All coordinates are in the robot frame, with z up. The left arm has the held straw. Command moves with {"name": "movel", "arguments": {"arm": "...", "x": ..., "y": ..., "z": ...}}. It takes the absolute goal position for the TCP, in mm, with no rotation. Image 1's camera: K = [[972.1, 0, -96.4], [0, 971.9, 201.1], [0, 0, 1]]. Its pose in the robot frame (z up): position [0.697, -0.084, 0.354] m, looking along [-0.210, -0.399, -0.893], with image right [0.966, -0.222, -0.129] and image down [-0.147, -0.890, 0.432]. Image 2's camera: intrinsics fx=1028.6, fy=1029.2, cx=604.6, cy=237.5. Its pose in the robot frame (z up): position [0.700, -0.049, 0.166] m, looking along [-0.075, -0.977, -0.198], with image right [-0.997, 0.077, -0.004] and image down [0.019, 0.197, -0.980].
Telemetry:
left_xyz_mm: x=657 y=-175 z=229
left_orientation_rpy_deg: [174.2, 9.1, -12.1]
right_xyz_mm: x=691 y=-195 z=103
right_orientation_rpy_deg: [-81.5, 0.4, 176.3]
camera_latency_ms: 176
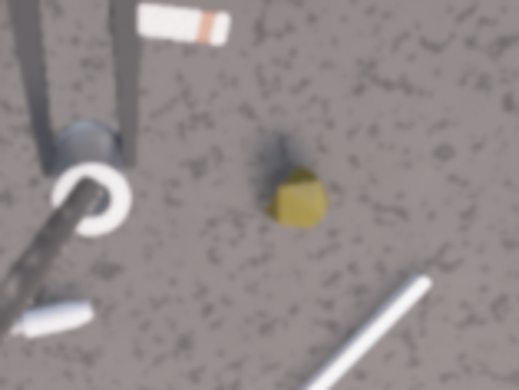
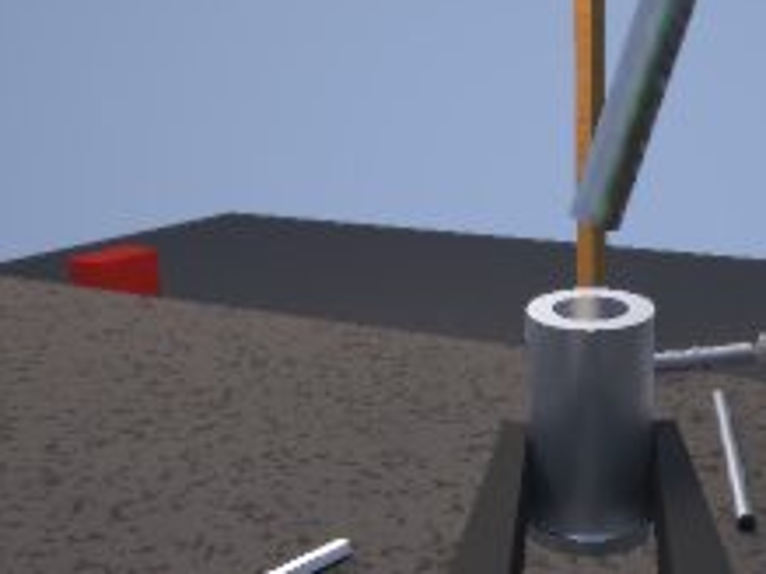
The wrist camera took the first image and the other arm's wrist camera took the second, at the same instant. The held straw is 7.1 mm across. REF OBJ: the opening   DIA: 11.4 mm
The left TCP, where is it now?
x=657 y=-175 z=229
